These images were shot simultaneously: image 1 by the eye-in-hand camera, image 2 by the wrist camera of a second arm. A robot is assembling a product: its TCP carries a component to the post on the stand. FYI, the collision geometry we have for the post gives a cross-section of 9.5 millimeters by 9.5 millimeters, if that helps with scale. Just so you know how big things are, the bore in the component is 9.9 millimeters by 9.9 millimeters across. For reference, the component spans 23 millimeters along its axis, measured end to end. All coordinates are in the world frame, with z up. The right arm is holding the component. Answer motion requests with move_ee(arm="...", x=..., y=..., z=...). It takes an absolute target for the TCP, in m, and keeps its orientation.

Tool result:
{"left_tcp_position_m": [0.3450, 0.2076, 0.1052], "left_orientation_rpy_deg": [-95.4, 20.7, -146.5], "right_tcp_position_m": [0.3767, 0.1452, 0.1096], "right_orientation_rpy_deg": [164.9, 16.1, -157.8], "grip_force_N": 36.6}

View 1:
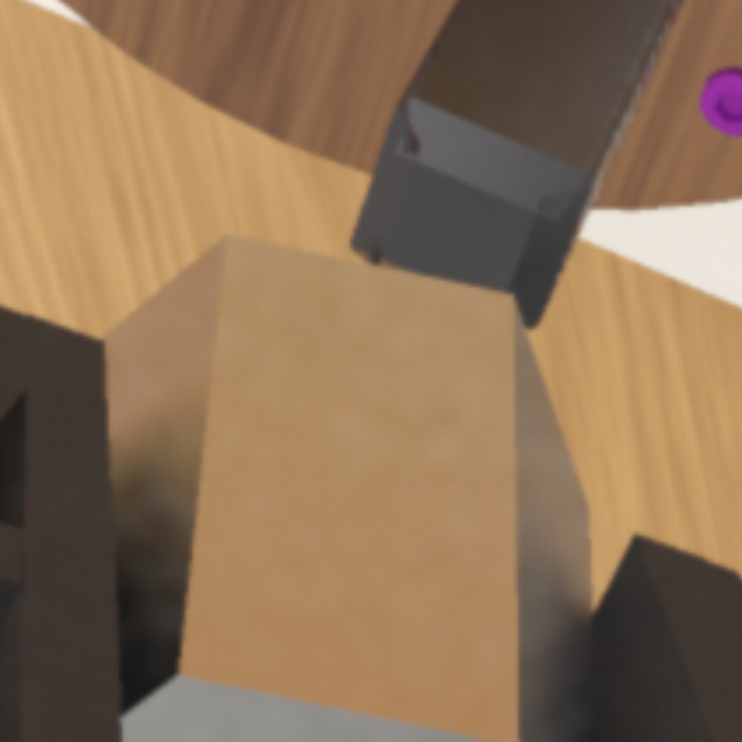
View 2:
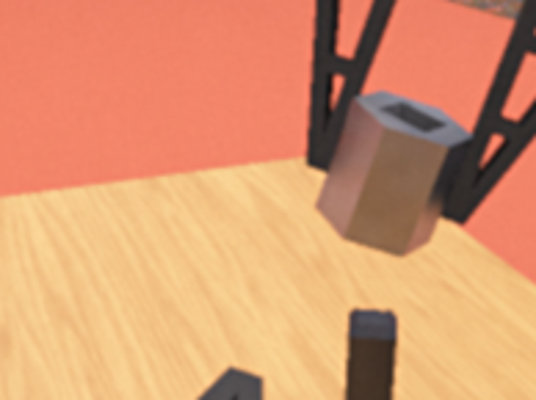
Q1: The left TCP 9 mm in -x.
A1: move_ee(arm="left", x=0.3360, y=0.2076, z=0.1052)
